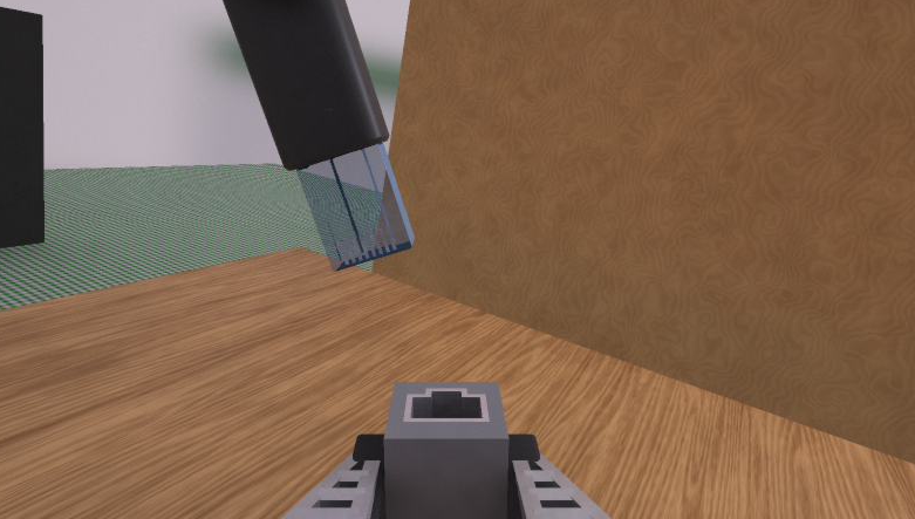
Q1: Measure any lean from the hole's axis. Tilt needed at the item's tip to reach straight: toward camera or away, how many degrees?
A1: Away, 3°
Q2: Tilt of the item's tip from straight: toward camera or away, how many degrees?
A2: Toward, 3°
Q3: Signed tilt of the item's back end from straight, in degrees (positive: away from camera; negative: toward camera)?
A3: +3°
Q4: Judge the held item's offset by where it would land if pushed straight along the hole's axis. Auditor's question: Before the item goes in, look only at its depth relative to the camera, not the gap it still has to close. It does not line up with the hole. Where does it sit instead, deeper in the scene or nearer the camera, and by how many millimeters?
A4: Nearer the camera, 9 mm
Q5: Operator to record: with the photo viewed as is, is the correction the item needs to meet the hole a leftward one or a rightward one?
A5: Rightward
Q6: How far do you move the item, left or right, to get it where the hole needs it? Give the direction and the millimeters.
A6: 11 mm right
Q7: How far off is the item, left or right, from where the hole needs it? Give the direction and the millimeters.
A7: 11 mm left
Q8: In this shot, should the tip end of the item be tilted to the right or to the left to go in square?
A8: It should be tilted to the left.
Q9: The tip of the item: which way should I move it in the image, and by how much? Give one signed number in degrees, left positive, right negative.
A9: 17°
